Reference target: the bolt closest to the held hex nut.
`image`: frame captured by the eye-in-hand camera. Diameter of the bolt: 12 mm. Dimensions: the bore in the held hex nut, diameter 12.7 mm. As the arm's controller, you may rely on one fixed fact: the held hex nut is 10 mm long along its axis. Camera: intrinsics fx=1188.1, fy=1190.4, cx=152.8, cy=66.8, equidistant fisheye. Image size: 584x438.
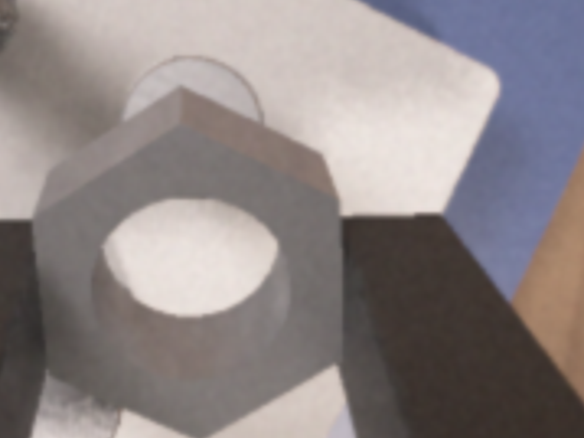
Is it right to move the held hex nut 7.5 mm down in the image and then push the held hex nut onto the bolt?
Not yet. That move goes the wrong way. Swing the held hex nut's back end 15° up in the image, pivoting on its leading end. Shift the held hex nut 7.5 mm up in the image. Then guide it straight on.
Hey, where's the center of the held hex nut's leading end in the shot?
(190, 235)
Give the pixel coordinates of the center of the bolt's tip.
(191, 127)
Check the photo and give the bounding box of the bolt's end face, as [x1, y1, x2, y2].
[119, 55, 262, 199]
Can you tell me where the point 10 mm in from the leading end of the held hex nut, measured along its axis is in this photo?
(190, 290)
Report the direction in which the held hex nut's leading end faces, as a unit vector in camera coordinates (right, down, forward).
[0.03, -0.22, 0.98]
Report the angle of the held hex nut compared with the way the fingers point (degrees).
0°
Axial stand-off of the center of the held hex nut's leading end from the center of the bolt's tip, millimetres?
Hard to tell from nearly end-on: probably 8 to 19 mm. A look from the side would settle it.
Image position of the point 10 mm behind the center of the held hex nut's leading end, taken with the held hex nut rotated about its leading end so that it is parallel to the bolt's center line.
(191, 251)
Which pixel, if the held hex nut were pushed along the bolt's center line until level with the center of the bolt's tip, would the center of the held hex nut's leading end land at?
(189, 221)
